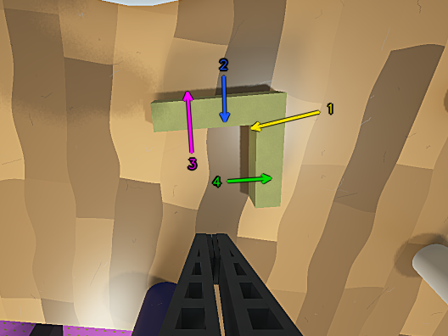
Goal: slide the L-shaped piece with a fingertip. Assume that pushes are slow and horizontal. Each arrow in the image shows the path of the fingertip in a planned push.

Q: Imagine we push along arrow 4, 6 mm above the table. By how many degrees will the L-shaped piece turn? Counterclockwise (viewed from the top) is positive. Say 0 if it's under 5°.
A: 22
